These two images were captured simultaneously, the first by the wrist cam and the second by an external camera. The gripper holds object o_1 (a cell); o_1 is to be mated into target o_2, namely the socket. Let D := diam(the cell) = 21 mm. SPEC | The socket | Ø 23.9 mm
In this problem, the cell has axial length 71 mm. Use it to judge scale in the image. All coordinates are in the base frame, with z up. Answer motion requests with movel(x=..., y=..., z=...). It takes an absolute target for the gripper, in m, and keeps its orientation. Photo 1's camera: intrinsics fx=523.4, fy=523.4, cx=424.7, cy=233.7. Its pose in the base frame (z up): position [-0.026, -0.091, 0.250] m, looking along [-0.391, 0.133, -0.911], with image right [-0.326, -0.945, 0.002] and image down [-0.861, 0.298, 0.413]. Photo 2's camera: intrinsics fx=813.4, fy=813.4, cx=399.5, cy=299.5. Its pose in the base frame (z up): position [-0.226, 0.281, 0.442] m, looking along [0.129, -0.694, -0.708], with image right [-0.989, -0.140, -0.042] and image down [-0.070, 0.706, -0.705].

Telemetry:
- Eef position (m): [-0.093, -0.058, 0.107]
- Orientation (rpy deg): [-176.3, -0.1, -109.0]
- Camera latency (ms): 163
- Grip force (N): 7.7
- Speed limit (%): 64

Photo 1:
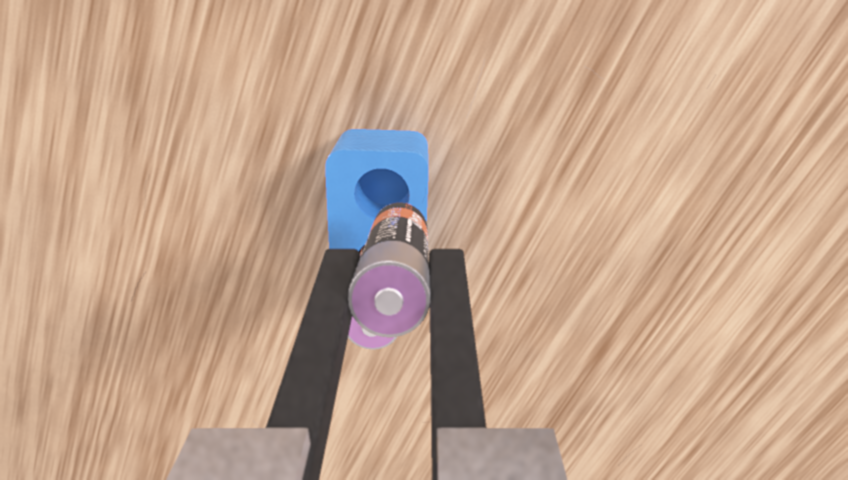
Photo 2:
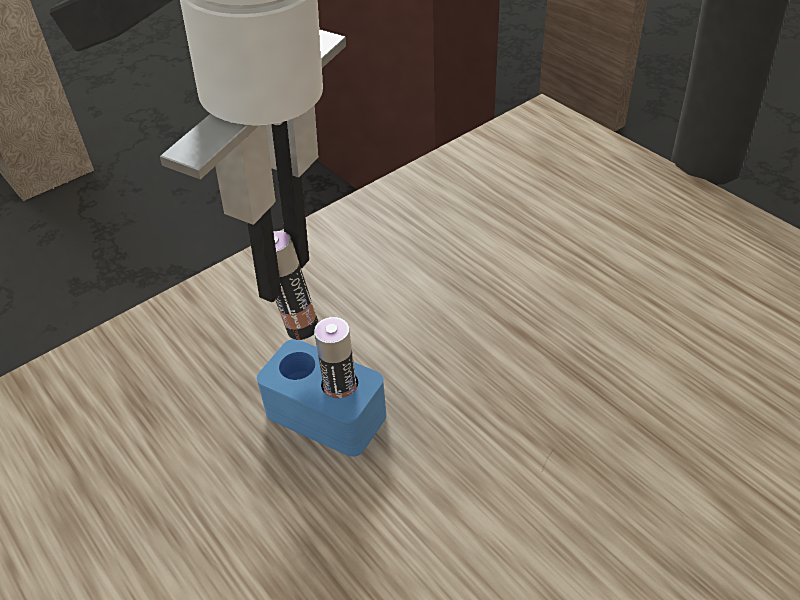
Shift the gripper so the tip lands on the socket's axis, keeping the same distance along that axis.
movel(x=-0.087, y=-0.051, z=0.107)
